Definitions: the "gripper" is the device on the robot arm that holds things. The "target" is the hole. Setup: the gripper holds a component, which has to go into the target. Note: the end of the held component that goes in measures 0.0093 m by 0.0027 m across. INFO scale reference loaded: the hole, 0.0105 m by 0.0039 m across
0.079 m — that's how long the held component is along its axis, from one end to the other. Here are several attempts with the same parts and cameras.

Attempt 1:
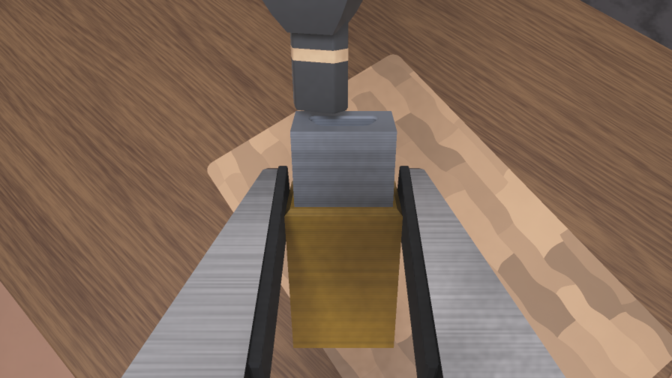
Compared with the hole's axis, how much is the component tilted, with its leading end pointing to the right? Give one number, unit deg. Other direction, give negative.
0
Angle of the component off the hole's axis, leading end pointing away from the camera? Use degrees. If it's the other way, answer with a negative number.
-1
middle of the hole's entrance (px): (343, 120)
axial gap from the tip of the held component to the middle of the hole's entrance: 1.3 mm

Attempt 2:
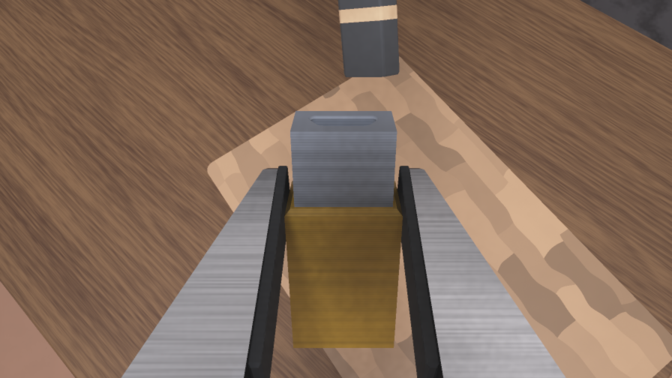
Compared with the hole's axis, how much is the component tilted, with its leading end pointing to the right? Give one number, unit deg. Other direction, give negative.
5
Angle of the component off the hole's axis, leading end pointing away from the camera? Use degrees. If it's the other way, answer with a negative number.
-7
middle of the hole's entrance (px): (343, 120)
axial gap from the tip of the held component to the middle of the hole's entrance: 7.1 mm
